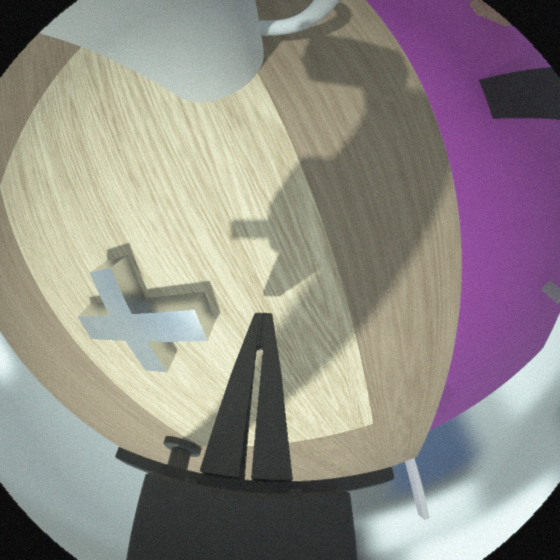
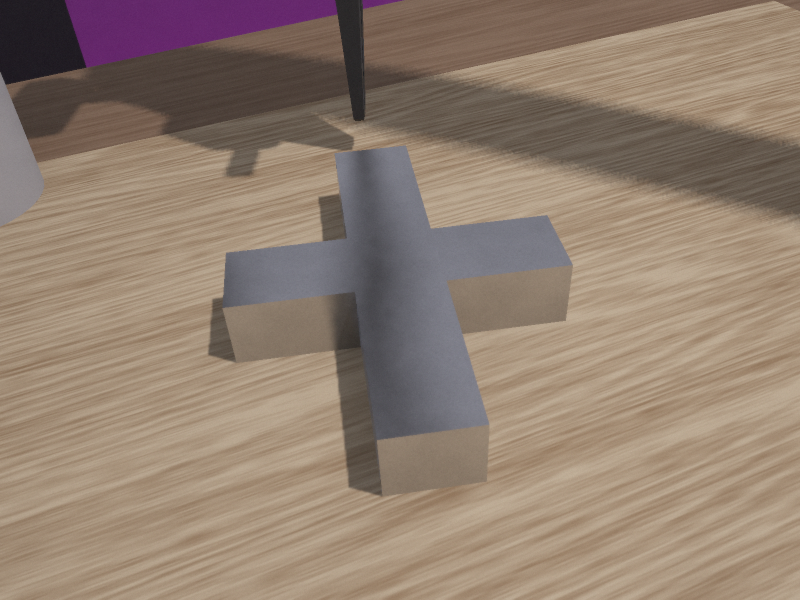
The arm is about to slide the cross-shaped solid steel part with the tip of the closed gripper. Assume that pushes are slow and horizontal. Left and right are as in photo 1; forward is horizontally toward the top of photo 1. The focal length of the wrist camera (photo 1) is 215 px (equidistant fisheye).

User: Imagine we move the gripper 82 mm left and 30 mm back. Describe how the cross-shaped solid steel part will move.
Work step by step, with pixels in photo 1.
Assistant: The push goes from (263, 314) to (171, 339).
In photo 1, it goes mostly left.
The center of mass is at (134, 320).
The push's line passes below the center of mass.
Pushing left, below the center of mass, turns it clockwise.
Answer: It slides, and turns clockwise by about 10° (seen from above).

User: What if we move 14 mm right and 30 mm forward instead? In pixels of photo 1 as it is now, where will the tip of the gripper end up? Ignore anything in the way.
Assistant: (283, 277)

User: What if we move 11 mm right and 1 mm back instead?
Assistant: (279, 316)

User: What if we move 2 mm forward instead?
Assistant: (263, 312)
